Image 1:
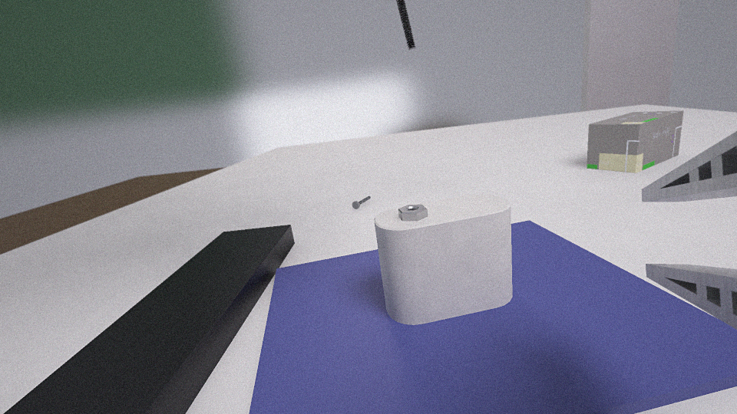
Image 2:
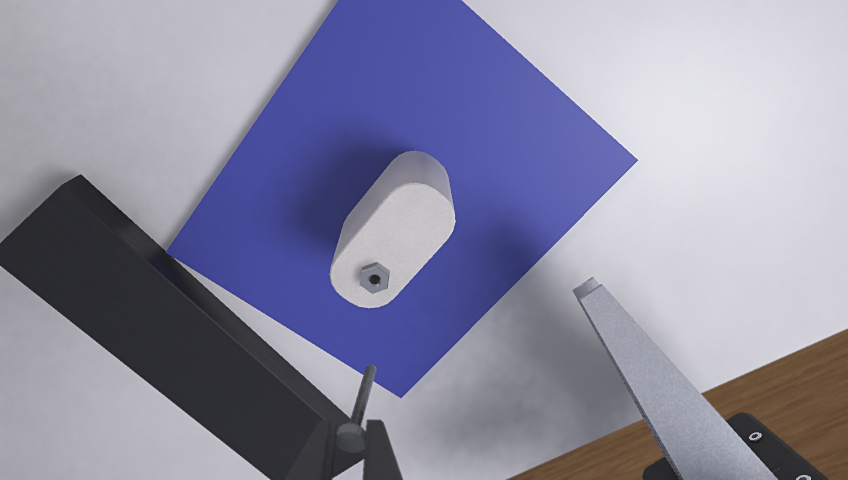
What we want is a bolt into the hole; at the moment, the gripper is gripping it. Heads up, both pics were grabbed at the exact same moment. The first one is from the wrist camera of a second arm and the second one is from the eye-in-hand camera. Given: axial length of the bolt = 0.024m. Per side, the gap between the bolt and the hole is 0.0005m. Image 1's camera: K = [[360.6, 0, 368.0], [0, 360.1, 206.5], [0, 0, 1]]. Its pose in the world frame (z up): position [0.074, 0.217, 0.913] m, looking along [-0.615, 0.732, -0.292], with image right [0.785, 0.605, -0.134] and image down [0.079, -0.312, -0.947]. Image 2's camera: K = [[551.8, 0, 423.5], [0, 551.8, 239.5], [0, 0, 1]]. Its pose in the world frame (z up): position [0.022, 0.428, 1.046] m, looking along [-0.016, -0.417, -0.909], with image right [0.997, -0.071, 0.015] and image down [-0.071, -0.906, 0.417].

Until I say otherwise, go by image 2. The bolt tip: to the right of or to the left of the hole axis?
Right

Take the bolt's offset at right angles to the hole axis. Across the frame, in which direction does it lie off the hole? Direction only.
right

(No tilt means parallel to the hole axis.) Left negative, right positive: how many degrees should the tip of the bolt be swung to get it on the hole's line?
-6.6°

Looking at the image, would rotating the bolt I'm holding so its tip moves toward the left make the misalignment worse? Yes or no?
No

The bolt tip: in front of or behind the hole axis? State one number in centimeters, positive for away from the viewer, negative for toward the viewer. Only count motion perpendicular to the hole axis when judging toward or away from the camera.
-0.6

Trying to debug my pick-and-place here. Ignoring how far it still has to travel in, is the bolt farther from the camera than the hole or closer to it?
Closer

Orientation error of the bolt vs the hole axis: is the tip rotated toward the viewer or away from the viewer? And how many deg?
5.9° toward
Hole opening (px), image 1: (412, 208)
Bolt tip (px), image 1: (412, 49)
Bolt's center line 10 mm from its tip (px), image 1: (404, 19)
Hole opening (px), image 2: (374, 280)
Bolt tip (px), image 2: (371, 368)
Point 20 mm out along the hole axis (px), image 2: (370, 309)
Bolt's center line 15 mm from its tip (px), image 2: (358, 410)
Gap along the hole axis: 5.8 cm
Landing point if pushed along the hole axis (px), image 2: (382, 267)
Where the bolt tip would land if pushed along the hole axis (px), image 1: (426, 205)
